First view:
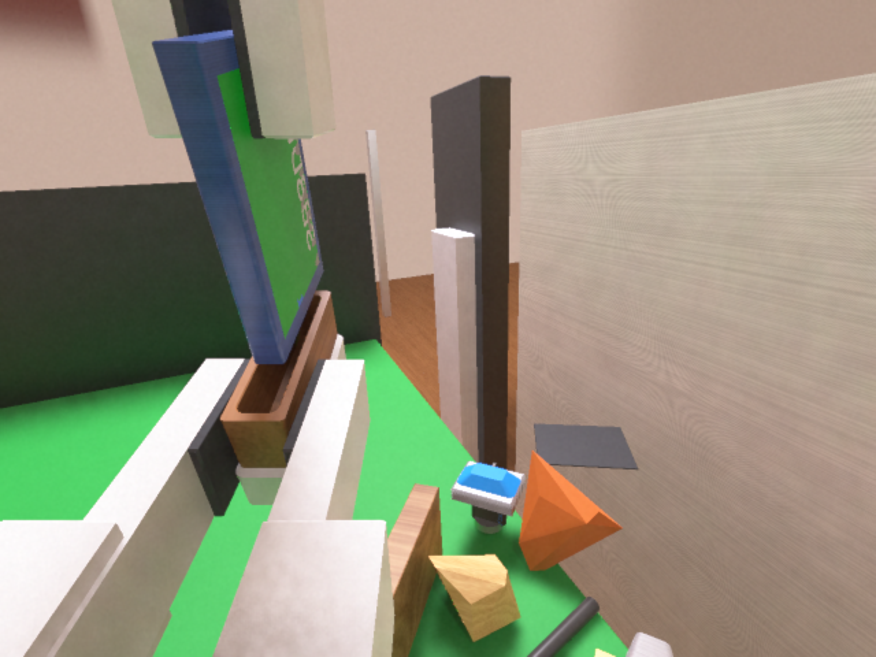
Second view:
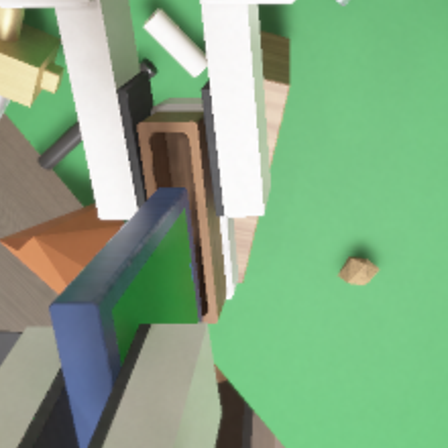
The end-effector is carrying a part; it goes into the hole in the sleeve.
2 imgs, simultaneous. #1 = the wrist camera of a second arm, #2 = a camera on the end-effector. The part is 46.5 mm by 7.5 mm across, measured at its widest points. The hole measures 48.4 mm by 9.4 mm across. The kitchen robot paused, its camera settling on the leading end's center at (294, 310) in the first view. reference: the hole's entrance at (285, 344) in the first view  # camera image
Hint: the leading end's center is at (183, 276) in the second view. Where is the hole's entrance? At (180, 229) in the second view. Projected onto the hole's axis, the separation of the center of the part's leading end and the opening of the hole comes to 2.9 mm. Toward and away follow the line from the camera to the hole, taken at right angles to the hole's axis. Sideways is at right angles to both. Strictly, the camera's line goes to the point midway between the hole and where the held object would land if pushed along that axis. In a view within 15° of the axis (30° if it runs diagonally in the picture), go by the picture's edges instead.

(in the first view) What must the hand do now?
Move the part 4.4 mm left and 10.7 mm toward the camera. Then push it straight in.
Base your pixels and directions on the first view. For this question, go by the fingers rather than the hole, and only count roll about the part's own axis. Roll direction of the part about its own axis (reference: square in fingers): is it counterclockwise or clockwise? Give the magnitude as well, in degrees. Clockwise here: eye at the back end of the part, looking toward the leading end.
0 degrees
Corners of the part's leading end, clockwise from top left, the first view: (301, 270), (324, 270), (284, 365), (253, 365)
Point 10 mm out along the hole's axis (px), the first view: (277, 313)
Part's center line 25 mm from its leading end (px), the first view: (275, 227)
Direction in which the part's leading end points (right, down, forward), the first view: [0.00, 0.80, 0.60]
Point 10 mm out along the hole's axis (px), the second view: (171, 243)
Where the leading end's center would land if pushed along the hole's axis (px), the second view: (185, 272)
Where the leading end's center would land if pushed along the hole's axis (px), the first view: (296, 319)
